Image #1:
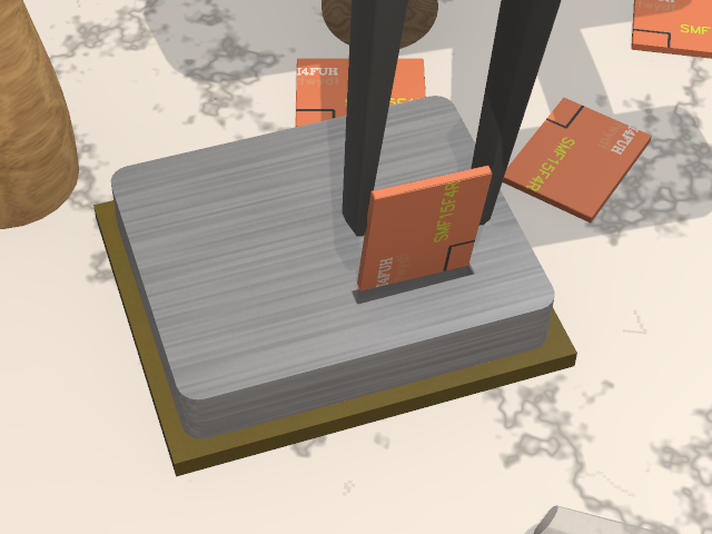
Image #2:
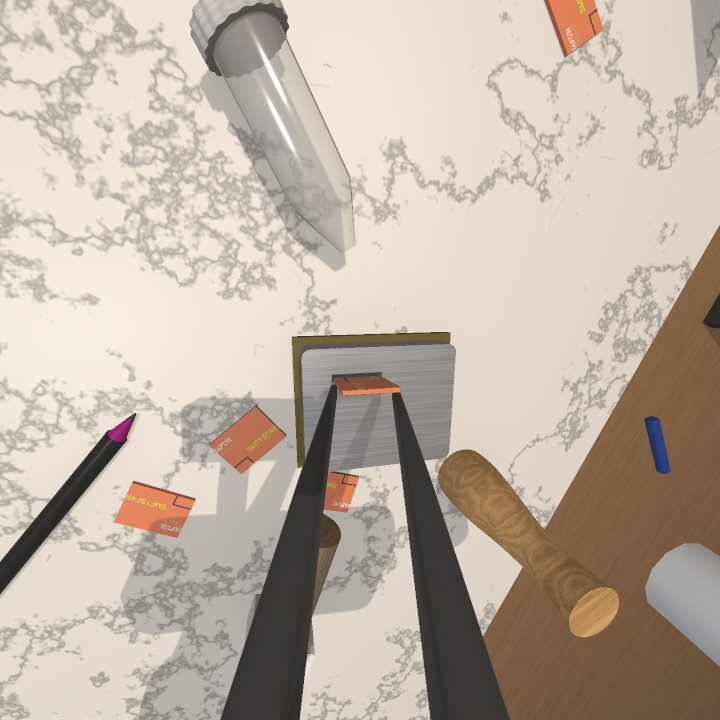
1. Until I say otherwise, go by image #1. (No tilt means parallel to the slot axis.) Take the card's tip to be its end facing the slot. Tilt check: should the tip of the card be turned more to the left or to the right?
right
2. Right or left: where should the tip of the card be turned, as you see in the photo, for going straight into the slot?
right
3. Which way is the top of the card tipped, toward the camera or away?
toward
